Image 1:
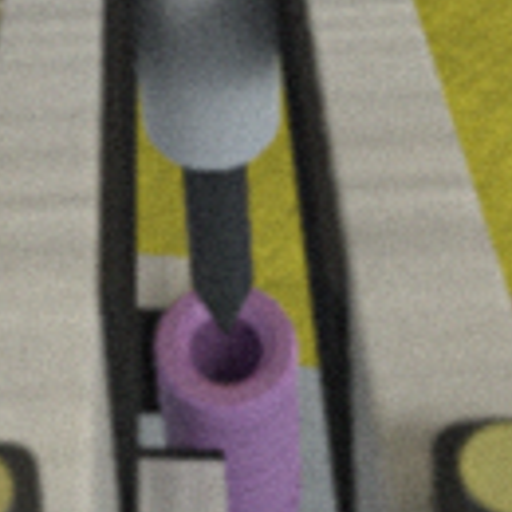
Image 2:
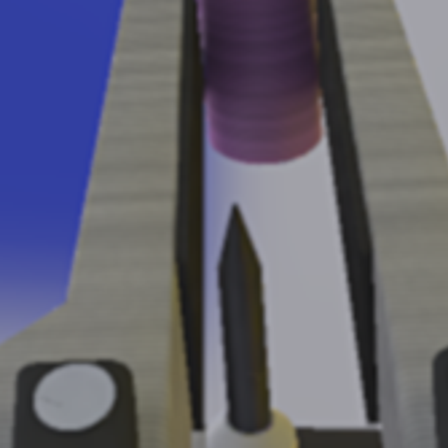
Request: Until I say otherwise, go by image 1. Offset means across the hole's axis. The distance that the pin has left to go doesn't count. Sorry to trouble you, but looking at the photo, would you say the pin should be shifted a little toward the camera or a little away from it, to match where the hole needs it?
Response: away
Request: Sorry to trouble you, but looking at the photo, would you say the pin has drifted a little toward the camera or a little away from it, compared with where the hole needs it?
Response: toward
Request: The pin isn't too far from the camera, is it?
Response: No, it isn't.
